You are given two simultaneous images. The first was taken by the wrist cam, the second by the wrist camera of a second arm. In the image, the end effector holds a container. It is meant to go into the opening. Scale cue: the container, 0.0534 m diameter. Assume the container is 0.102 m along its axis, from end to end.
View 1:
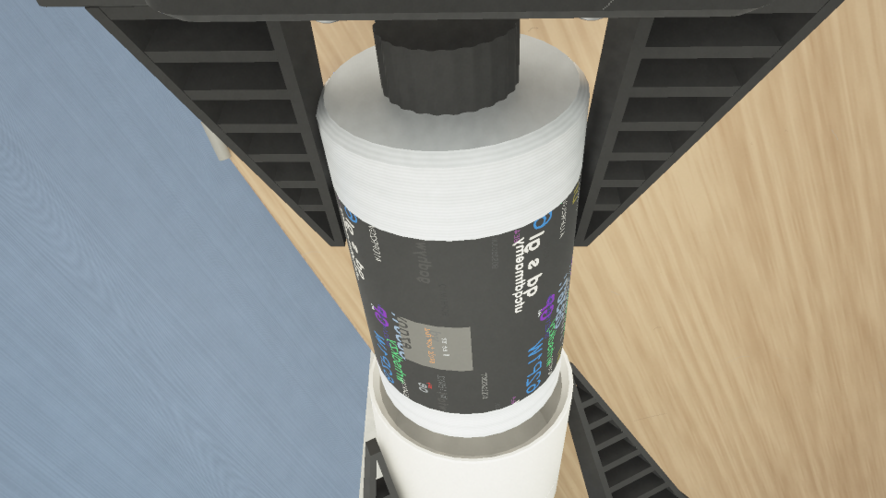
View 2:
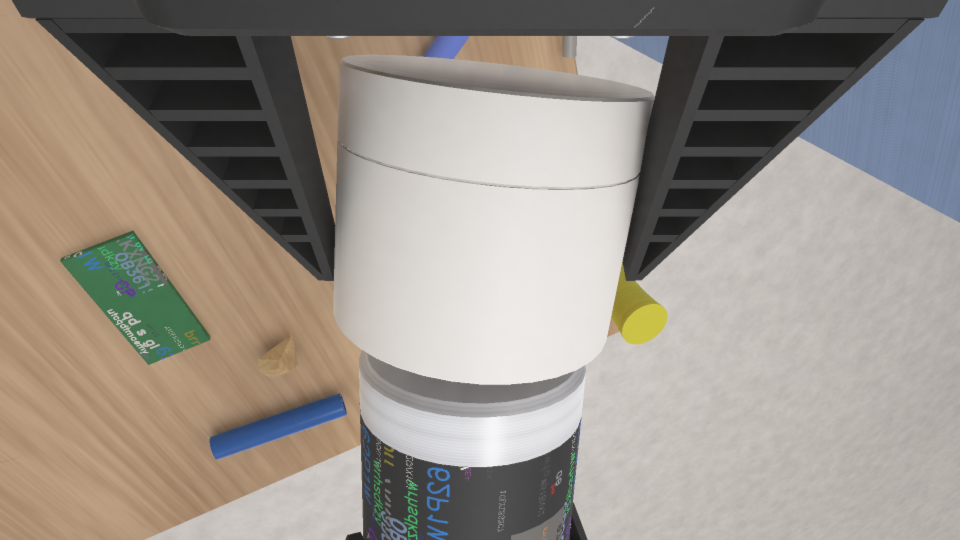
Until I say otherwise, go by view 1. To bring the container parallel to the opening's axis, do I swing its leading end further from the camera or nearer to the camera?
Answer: nearer

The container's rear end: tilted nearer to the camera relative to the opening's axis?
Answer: yes

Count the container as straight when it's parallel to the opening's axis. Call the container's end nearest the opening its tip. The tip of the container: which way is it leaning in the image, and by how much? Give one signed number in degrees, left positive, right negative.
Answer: -2°

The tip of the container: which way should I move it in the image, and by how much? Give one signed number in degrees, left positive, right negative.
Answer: 2°

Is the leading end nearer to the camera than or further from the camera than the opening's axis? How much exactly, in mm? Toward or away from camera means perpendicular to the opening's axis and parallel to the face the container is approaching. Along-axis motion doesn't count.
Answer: 3 mm nearer
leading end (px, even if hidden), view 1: (469, 359)
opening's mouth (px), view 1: (470, 370)
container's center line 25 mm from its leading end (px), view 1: (465, 303)
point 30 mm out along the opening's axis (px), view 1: (469, 301)
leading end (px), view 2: (473, 349)
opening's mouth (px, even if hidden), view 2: (471, 312)
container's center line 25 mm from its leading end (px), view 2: (469, 440)
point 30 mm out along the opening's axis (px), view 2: (459, 418)
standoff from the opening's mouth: 9 mm
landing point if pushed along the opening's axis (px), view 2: (476, 317)
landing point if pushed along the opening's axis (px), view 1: (469, 377)

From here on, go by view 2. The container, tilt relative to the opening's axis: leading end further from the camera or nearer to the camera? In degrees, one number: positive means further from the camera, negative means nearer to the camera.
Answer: 3

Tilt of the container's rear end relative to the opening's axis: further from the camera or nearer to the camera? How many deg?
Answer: 3 degrees nearer

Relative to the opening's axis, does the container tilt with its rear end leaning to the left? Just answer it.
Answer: no

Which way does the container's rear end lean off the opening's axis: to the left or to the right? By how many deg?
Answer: 4 degrees right
